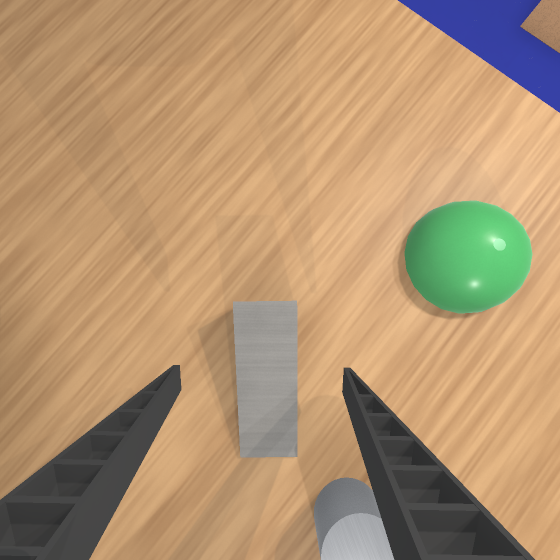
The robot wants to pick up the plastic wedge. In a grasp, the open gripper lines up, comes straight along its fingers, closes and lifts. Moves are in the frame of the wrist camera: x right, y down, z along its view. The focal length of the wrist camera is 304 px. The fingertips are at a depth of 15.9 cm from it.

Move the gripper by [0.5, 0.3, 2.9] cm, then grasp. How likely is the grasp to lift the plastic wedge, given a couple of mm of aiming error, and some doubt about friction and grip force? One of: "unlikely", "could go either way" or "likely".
likely
